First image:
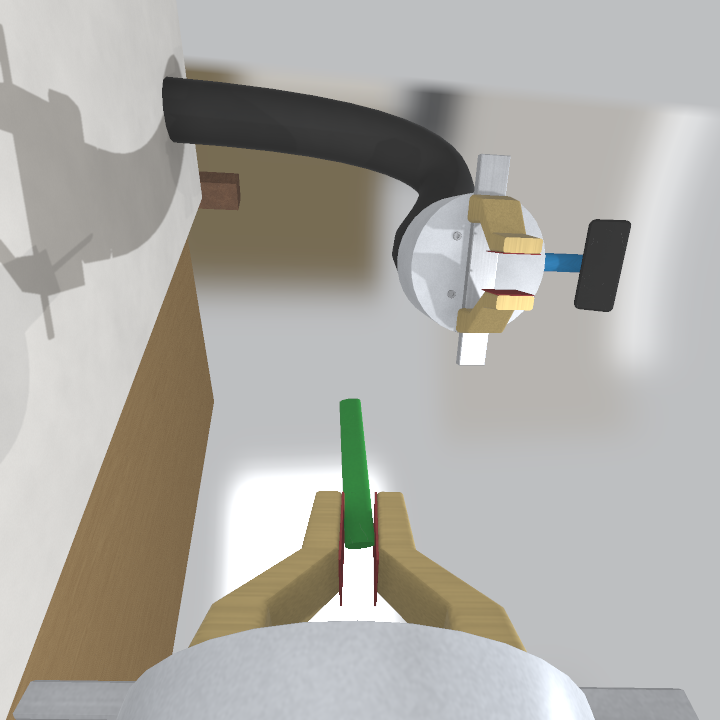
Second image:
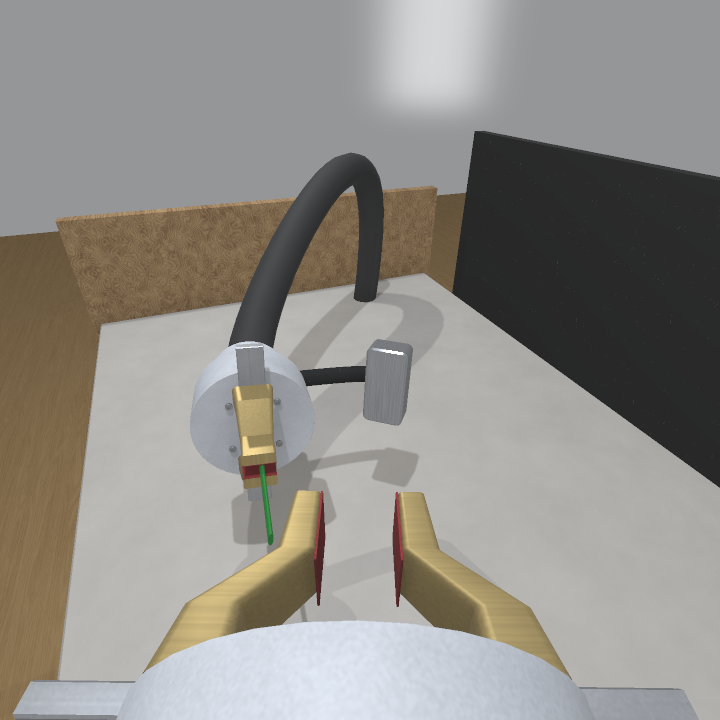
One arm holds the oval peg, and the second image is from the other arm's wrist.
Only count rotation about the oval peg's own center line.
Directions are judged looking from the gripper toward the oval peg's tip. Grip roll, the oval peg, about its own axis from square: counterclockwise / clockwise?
counterclockwise
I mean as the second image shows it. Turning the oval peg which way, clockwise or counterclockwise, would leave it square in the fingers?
counterclockwise
